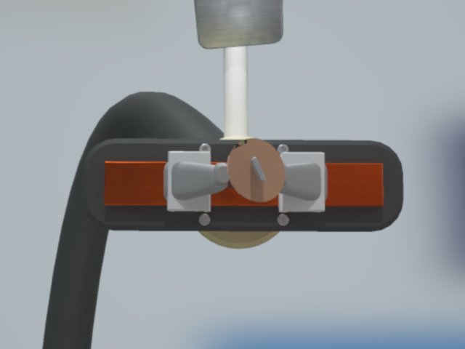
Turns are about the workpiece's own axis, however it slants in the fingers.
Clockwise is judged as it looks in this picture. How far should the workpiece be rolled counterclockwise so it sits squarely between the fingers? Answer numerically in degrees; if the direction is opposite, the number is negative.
-25
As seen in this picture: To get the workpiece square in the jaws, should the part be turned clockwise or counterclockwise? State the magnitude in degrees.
Clockwise, 25 degrees
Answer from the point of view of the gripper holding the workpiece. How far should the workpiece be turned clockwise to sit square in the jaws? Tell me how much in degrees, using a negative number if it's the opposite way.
-25
